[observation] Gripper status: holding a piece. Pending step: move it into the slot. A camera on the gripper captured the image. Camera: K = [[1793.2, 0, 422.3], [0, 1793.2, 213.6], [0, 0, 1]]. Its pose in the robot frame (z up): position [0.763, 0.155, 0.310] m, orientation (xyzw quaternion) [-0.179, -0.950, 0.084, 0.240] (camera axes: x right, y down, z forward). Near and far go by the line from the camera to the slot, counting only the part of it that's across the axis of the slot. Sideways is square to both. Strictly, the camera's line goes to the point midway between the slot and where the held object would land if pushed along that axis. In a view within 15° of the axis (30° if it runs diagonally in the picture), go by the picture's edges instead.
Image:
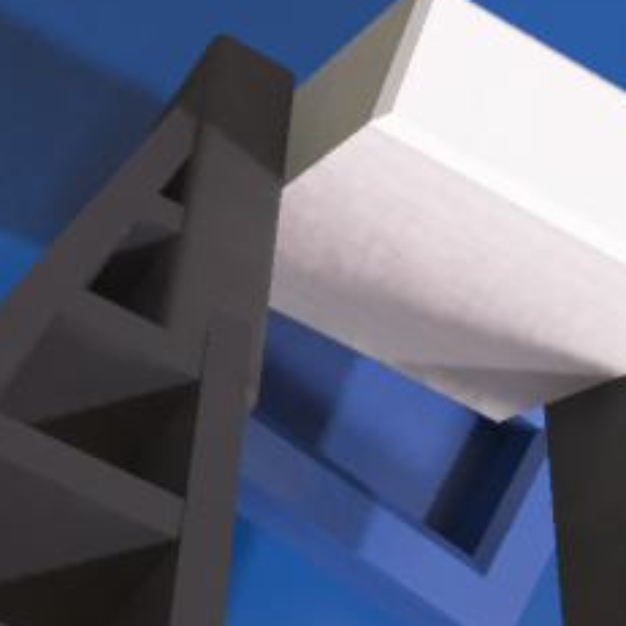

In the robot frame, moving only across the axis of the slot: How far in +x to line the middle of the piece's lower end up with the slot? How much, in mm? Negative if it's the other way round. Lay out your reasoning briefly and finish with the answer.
Move down in the image ≈ 9.7 mm, along [-0.04, 1.00, 0.00]
Move away from the camera ≈ 2.4 mm, along [-1.00, -0.04, 0.00]
x: 9.7 × -0.04 + 2.4 × -1.0 = -2.8 mm
Answer: -2.8
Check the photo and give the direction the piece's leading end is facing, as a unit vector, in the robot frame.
[0.04, 0.03, -1.00]
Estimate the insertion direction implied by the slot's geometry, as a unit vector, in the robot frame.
[0.00, 0.00, -1.00]
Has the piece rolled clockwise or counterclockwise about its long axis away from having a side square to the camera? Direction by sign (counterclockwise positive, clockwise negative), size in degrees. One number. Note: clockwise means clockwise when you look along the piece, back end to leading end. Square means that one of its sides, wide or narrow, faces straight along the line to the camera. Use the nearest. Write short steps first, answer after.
Across its leading end, its midline runs from [217, 209] to [504, 358]
Square to the camera, that would run from [279, 140] to [450, 431]
So it's rolled about 36° counterclockwise
Answer: 36
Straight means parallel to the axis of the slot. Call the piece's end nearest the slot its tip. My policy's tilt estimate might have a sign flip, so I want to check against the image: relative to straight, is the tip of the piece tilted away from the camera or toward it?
The tip is tilted toward the camera.
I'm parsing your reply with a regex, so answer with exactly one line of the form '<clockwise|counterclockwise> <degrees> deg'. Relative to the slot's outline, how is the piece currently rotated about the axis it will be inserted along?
counterclockwise 9 deg
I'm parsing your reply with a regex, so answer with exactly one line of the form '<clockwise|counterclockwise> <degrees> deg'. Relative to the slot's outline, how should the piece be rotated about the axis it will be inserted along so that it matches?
clockwise 9 deg
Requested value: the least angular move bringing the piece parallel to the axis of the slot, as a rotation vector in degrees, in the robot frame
[-1, 2, 0]
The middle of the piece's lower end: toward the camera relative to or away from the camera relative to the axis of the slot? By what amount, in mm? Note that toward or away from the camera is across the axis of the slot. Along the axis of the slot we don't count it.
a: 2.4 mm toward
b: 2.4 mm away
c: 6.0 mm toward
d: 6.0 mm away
a
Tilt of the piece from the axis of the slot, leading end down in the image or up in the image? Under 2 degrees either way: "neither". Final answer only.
neither
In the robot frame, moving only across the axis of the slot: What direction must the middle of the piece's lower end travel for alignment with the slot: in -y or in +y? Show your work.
Move down in the image ≈ 9.7 mm, along [-0.04, 1.00, 0.00]
Move away from the camera ≈ 2.4 mm, along [-1.00, -0.04, 0.00]
y: 9.7 × 1.0 + 2.4 × -0.04 = 9.6 mm
Answer: +y
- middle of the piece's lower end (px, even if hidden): [364, 285]
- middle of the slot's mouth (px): [373, 391]
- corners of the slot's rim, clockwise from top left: [267, 225], [545, 426], [479, 556], [187, 353]
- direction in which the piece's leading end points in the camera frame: [-0.45, 0.28, 0.85]
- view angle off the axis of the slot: 26 degrees
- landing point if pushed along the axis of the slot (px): [314, 312]
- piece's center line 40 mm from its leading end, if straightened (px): [576, 173]
